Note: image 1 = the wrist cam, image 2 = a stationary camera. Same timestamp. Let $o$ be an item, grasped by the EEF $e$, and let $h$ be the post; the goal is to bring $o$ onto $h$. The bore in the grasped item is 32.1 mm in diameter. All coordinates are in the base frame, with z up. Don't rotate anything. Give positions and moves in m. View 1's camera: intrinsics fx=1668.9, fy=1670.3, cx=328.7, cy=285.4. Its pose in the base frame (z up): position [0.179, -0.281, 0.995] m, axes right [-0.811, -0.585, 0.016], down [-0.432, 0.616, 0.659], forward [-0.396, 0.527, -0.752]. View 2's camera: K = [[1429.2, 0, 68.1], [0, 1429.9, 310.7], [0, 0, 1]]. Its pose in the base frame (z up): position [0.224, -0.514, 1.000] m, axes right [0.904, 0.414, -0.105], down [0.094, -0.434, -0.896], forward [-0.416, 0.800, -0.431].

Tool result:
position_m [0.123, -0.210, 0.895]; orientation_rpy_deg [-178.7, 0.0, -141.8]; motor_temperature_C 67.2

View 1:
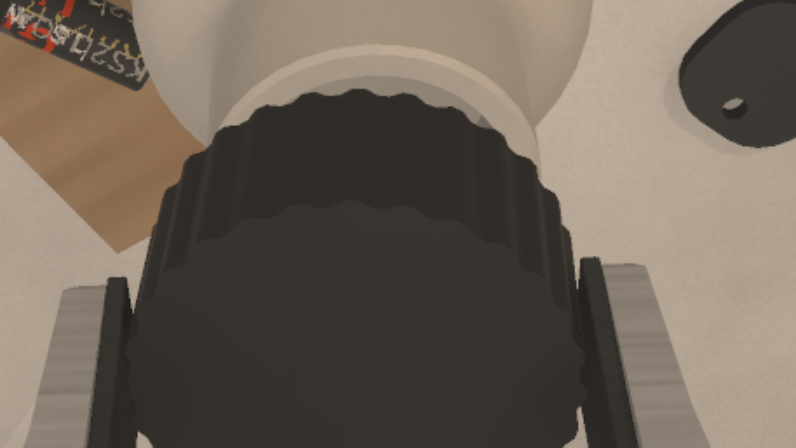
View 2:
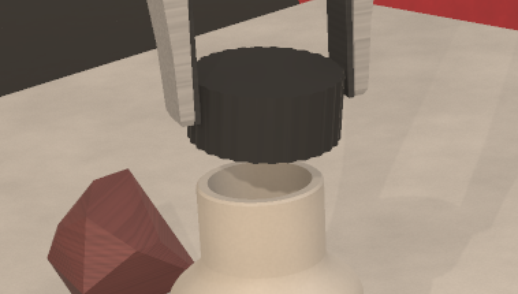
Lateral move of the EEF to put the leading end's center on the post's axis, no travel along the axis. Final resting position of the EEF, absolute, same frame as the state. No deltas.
[0.122, -0.211, 0.895]
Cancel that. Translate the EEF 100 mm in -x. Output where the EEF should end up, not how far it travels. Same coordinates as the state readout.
[0.023, -0.210, 0.895]
